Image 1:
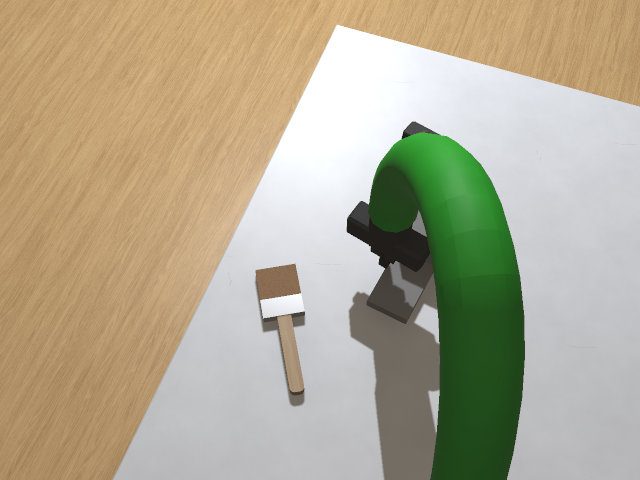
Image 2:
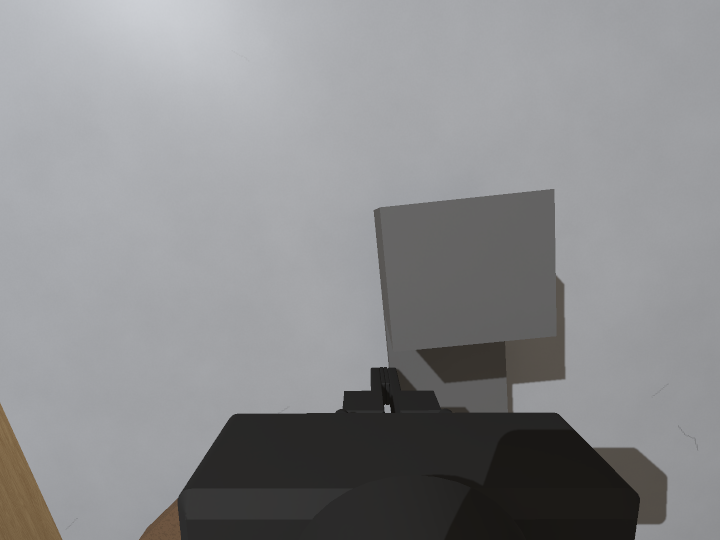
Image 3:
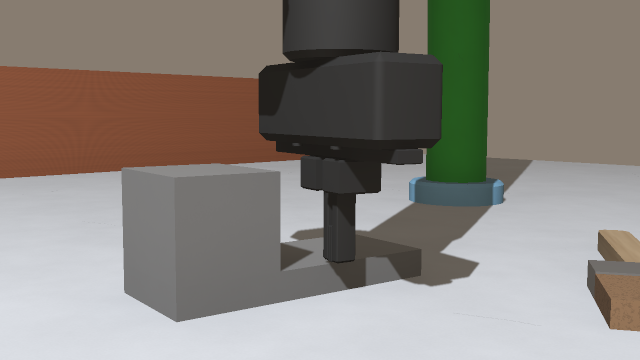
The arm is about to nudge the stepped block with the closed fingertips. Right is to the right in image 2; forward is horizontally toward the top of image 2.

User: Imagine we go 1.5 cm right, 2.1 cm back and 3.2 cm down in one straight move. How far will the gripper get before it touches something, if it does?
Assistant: About 0.3 cm
